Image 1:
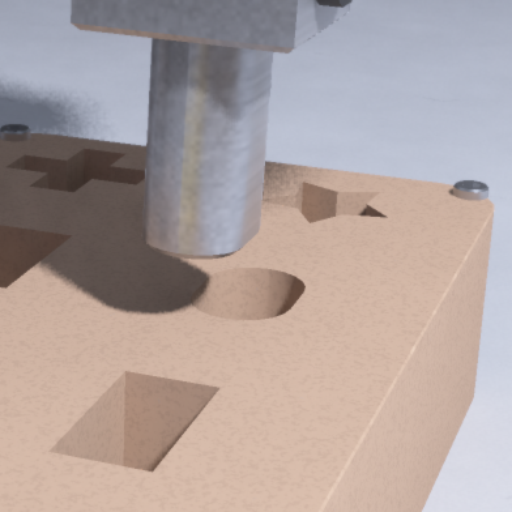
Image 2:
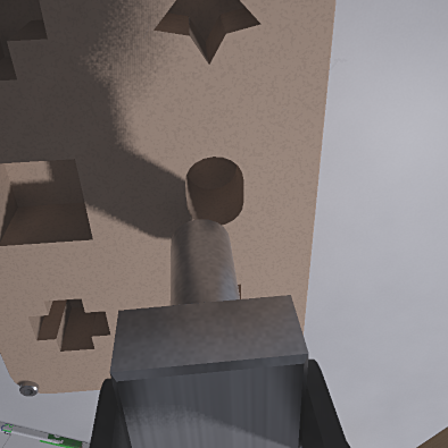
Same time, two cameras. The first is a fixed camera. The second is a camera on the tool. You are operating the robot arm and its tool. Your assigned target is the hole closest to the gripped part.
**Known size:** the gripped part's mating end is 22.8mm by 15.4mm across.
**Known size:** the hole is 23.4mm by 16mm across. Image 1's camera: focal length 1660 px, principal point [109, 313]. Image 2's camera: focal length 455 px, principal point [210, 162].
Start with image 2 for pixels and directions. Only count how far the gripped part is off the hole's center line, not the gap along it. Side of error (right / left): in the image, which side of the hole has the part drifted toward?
Left

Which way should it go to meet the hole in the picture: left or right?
Right

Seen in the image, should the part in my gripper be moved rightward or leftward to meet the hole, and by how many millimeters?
Rightward, 5 mm

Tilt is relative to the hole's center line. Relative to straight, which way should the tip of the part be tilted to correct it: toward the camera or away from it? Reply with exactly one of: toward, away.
toward

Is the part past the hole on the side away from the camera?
Yes

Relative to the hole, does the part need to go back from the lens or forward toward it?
Forward toward the lens, 10 mm.
